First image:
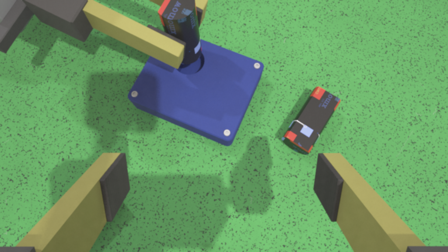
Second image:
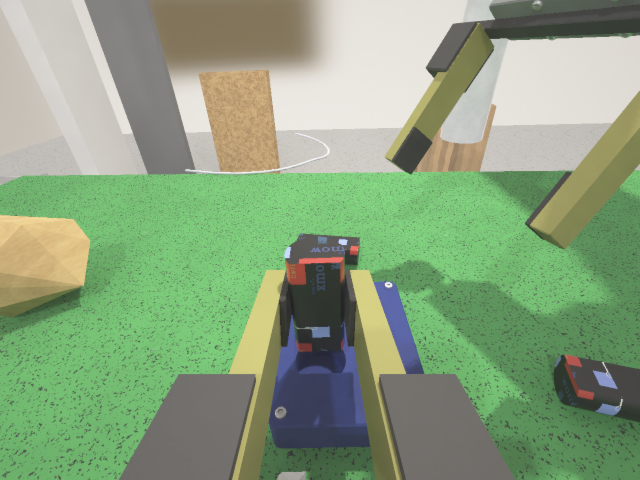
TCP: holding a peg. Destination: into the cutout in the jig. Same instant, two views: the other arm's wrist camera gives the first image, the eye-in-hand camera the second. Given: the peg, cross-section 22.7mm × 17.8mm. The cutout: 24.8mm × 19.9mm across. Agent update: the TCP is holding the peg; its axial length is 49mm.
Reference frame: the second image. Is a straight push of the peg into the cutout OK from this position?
Yes. It's lined up and straight, so slide it straight in.
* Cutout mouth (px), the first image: (189, 60)
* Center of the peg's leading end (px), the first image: (186, 50)
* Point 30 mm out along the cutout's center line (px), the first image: (183, 38)
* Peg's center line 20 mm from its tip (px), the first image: (182, 34)
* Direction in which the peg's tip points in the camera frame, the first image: [0.00, 0.29, 0.96]
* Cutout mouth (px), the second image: (320, 359)
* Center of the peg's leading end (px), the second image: (320, 339)
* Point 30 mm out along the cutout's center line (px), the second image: (318, 316)
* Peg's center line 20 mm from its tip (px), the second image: (318, 308)
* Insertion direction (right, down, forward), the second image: [0.04, 0.84, 0.54]
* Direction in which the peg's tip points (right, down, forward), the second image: [0.04, 0.84, 0.54]
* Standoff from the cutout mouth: 14.9 mm
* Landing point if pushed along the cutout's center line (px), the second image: (321, 359)
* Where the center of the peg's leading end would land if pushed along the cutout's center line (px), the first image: (189, 61)
